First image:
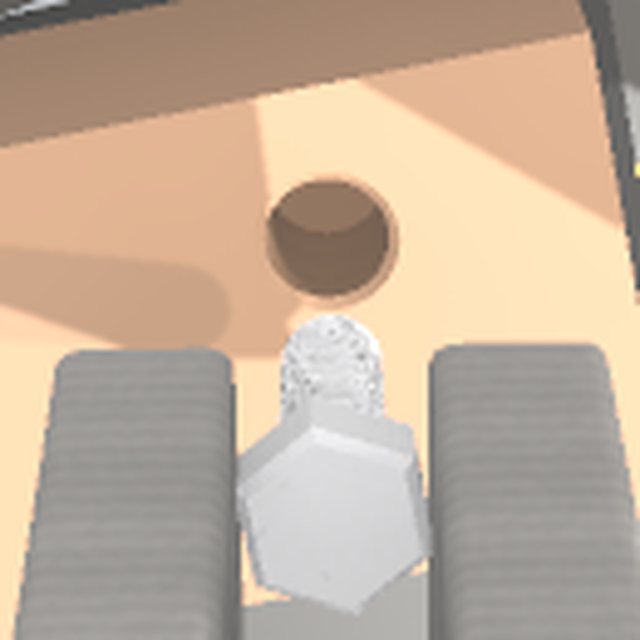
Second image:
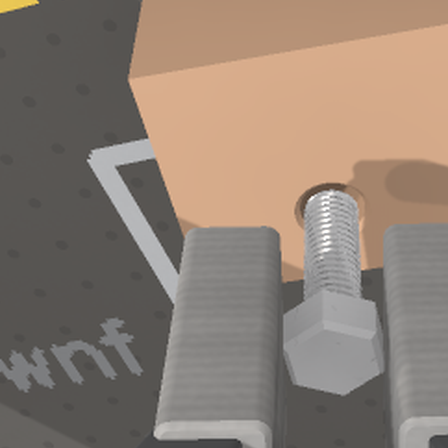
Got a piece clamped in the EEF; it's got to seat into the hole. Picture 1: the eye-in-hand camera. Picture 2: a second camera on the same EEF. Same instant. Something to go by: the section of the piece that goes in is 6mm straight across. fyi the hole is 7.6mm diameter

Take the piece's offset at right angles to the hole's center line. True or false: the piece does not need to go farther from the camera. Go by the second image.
False

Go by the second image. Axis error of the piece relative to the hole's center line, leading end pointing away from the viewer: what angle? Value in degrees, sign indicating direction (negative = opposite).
0

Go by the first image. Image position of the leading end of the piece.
(331, 359)

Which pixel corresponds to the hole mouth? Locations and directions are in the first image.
(327, 242)

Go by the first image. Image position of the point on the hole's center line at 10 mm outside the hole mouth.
(327, 300)

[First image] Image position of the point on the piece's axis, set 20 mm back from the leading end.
(334, 503)

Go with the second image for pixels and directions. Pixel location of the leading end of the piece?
(331, 209)

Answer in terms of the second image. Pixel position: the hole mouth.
(332, 211)

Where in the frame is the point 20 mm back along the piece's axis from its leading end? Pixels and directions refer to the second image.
(333, 341)

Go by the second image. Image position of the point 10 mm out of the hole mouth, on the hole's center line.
(333, 271)

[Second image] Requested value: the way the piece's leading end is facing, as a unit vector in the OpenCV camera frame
[-0.02, -0.61, 0.79]

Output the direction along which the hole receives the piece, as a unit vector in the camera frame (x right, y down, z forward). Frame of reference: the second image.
[-0.02, -0.61, 0.79]

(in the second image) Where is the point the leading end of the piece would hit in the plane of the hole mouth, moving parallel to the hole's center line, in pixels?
(330, 176)

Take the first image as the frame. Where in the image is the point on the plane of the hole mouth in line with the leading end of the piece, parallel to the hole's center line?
(331, 324)

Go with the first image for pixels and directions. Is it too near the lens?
No

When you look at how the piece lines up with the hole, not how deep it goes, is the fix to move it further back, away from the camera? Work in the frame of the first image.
No
